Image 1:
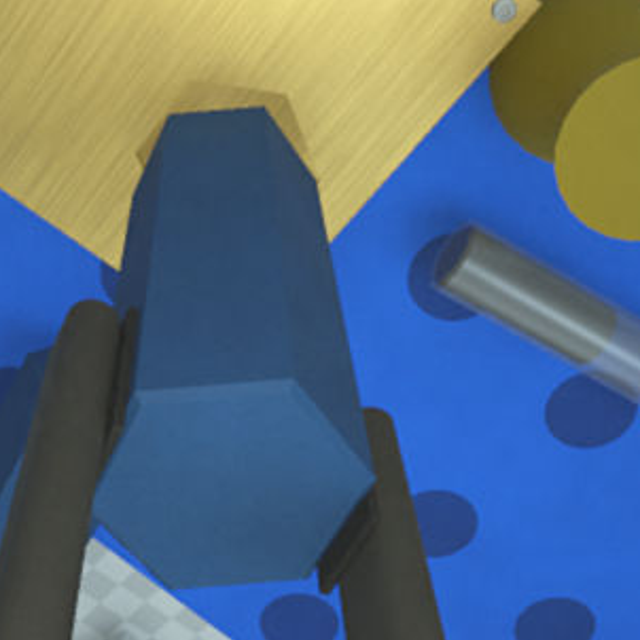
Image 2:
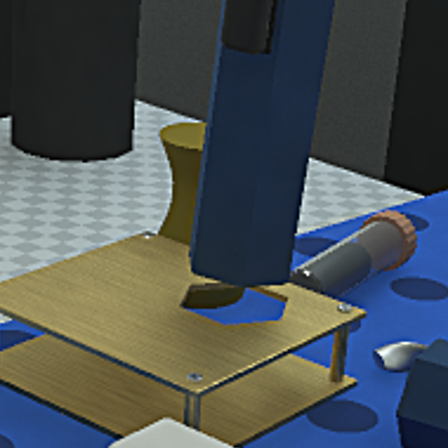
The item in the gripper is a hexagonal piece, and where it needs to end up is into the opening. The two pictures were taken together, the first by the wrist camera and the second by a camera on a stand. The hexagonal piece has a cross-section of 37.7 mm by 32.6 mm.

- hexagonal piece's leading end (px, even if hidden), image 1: (224, 185)
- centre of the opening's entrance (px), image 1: (228, 166)
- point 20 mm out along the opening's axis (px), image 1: (221, 199)
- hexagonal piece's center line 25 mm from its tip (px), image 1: (224, 238)
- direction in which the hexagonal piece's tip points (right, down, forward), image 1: [-0.03, -0.55, 0.84]
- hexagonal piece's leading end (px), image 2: (237, 271)
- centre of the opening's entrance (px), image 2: (234, 301)
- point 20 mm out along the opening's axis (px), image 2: (239, 246)
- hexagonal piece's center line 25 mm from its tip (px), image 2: (248, 198)
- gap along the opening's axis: 11.2 mm
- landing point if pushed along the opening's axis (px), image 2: (235, 302)
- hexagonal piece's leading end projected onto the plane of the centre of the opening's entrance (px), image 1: (227, 167)

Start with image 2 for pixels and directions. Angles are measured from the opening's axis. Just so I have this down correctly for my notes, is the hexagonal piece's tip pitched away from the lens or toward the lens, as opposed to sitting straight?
Toward

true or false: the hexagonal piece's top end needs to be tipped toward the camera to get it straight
true

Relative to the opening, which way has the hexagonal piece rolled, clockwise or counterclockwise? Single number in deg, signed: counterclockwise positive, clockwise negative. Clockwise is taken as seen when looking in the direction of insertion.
12

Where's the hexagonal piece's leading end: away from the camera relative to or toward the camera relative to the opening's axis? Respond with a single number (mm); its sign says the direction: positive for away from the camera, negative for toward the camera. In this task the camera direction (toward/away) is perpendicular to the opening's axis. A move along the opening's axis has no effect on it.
-0.1

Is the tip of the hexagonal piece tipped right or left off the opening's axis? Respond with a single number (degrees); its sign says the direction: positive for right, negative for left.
-4

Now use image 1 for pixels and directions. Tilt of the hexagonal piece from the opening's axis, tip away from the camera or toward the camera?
toward

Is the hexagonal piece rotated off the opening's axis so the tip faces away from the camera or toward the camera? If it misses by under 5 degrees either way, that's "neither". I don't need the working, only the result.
neither
